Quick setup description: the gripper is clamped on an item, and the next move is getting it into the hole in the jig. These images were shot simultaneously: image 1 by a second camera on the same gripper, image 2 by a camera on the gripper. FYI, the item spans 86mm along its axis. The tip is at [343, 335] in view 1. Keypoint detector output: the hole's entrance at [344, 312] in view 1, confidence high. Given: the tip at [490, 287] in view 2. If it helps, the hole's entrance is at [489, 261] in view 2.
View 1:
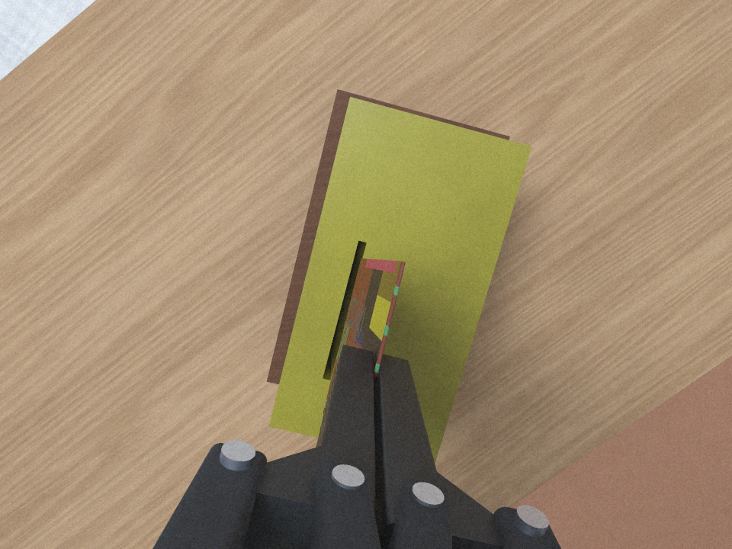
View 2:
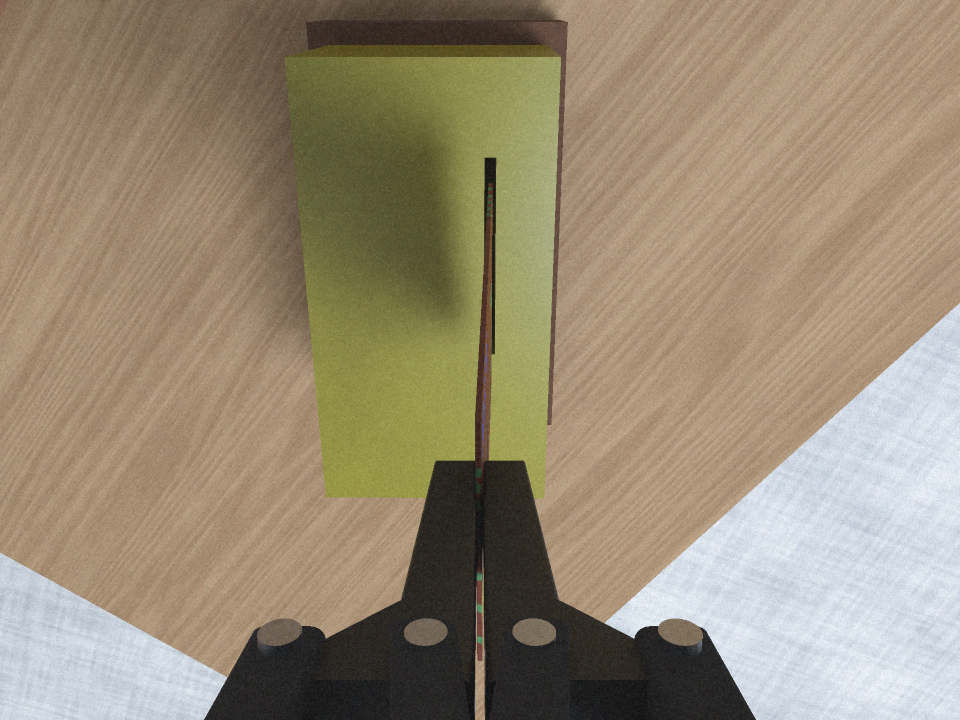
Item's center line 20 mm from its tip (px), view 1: [347, 343]
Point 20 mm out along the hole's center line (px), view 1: [344, 326]
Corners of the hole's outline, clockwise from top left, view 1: [358, 240], [366, 242], [330, 380], [322, 378]
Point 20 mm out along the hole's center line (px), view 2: [489, 284]
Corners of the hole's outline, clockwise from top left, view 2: [484, 157], [496, 157], [494, 354], [484, 354]
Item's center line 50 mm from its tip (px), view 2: [484, 413]
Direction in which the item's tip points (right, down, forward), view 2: [0.03, -0.56, 0.82]
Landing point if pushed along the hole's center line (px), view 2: [490, 256]
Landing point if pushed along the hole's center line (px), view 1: [343, 315]
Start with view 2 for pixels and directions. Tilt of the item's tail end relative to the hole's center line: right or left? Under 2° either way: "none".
none
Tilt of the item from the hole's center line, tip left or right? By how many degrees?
Right, 1°
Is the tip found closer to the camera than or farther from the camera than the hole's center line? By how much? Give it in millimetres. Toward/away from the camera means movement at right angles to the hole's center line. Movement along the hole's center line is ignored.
Closer, 1.3 mm
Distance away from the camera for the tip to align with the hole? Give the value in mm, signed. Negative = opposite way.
1.3
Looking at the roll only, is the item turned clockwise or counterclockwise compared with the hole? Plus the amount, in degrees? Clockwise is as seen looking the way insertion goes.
0°
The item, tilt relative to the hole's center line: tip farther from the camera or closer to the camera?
Closer
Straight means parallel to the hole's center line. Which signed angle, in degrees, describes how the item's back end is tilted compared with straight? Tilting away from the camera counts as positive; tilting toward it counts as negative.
+10°
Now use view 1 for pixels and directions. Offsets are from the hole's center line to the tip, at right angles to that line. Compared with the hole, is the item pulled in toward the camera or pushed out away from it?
Pushed out
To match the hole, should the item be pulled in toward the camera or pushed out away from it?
Pulled in
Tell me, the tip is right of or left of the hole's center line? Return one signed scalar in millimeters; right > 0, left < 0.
-0.4
